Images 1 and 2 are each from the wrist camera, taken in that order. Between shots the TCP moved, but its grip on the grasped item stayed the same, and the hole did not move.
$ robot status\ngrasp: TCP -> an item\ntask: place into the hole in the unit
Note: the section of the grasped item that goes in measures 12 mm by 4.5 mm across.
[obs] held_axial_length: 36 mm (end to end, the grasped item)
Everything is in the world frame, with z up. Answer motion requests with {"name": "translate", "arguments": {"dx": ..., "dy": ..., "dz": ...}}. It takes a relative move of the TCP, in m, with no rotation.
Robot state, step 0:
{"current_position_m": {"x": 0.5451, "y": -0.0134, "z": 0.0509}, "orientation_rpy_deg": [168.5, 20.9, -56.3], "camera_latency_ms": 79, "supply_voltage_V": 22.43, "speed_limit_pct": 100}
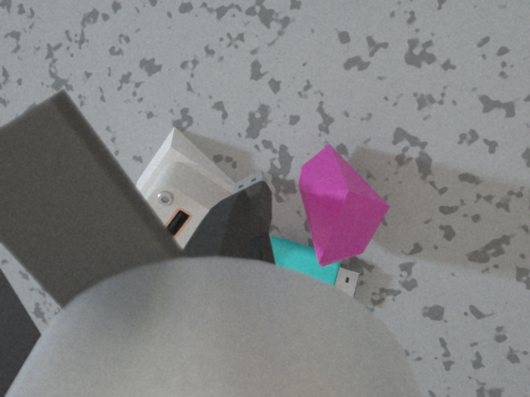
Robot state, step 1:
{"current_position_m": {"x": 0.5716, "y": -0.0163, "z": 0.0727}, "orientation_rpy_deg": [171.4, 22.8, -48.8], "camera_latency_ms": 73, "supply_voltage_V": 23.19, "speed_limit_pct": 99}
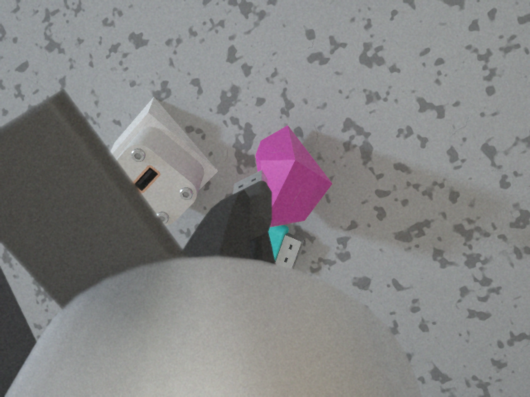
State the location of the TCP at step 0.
{"x": 0.5451, "y": -0.0134, "z": 0.0509}
